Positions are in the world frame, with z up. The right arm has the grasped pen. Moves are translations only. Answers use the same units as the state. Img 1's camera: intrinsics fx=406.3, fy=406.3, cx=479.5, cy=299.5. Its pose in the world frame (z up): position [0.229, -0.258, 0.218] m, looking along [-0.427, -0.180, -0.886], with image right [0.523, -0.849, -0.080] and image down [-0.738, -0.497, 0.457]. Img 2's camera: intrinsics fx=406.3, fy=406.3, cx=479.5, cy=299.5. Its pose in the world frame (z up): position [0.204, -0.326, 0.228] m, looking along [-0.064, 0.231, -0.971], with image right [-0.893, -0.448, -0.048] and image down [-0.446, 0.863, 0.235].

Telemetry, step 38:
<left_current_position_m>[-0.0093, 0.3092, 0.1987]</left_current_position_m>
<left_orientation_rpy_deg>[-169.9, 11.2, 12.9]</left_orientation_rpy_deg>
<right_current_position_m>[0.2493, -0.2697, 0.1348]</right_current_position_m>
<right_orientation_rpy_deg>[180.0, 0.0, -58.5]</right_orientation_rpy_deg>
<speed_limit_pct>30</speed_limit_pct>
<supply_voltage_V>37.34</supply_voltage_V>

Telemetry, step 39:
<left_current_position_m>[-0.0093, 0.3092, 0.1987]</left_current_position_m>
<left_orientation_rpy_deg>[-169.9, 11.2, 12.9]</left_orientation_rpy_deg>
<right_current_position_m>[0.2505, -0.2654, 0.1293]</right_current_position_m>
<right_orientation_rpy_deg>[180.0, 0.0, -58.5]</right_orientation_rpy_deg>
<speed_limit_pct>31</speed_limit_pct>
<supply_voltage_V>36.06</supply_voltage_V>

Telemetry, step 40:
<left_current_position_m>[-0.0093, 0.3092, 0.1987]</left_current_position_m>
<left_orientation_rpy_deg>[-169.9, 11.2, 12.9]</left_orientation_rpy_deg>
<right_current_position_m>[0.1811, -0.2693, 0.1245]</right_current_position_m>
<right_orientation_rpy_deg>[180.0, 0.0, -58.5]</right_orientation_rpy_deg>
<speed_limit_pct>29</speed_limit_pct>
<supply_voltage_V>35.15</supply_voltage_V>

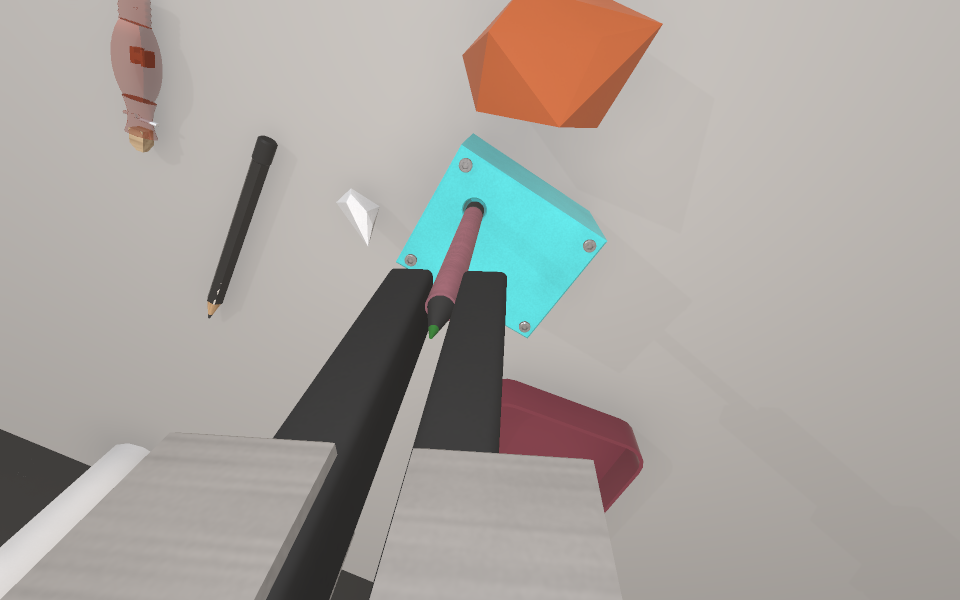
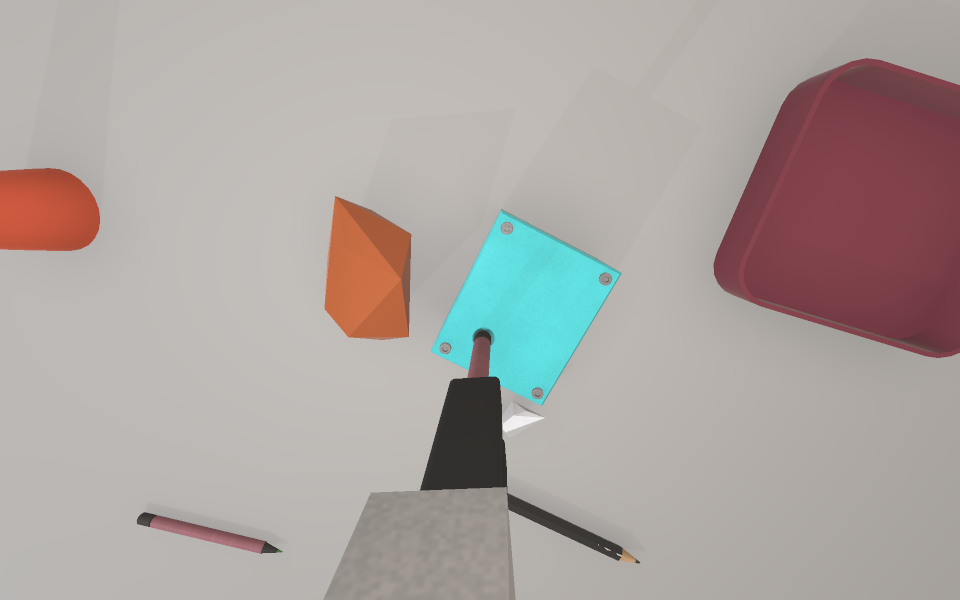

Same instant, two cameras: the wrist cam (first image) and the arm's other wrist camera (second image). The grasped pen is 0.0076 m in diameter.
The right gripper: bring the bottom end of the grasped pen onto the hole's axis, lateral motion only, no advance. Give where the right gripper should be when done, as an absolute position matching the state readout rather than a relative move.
[0.1806, -0.2691, 0.1245]
